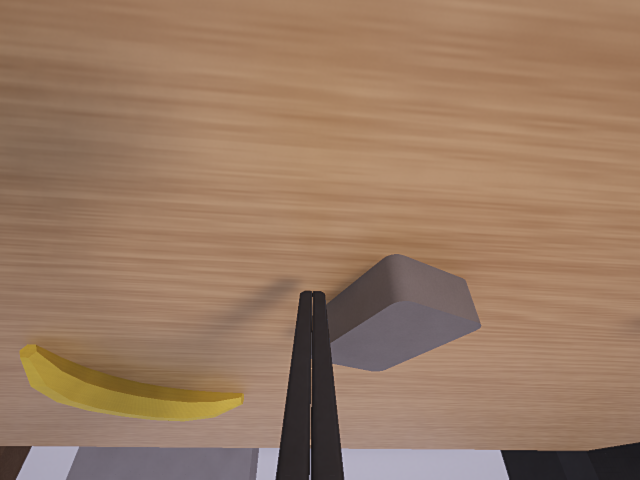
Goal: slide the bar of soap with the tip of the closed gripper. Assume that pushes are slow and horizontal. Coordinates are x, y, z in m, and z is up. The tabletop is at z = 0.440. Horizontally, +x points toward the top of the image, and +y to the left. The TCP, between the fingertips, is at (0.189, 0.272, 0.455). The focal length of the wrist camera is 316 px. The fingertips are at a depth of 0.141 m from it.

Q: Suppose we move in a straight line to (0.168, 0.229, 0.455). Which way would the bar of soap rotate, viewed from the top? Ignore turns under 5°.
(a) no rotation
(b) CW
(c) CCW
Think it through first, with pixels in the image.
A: The push goes from (312, 294) to (400, 314).
In the image, it goes mostly right.
The center of mass is at (384, 322). Projected to the push's height, it's at (385, 327).
The push's line passes above the center of mass.
Pushing right, above the center of mass, turns it clockwise.
Answer: b

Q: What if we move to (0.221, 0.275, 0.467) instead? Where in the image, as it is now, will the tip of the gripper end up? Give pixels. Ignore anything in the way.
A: (303, 277)
